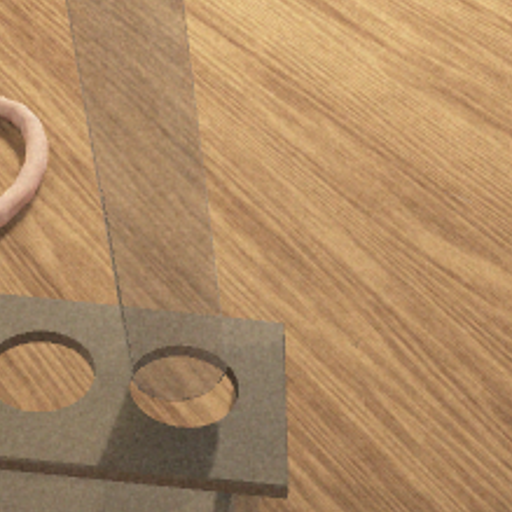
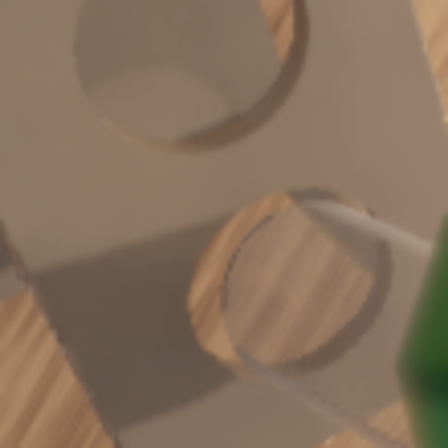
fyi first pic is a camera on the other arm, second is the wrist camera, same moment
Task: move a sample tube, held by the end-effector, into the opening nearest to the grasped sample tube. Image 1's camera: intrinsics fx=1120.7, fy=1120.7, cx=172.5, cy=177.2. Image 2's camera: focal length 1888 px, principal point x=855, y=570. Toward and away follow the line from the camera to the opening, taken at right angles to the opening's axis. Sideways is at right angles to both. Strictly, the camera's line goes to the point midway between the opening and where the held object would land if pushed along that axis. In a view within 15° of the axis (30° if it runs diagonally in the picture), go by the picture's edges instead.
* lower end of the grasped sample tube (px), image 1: x=179, y=371
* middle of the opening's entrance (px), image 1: x=183, y=384
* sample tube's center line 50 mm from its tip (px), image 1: x=140, y=105
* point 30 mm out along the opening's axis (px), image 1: x=201, y=249
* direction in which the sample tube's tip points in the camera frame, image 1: [0.12, 0.87, 0.49]
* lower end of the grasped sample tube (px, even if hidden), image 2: x=307, y=293
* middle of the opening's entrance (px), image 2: x=294, y=286
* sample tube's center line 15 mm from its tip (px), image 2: x=395, y=339
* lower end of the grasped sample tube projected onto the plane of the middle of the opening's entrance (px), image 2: x=292, y=277
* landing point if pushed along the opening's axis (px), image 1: x=178, y=383
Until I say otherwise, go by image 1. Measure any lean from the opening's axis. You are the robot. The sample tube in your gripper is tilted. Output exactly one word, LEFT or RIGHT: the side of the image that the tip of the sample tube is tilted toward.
RIGHT
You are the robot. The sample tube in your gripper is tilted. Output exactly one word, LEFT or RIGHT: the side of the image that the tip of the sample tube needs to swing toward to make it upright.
LEFT
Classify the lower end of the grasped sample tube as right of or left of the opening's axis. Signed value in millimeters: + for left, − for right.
1.0
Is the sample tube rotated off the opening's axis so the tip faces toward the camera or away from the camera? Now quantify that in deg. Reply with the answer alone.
toward, 6 degrees
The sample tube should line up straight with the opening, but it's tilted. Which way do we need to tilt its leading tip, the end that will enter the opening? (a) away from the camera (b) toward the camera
a
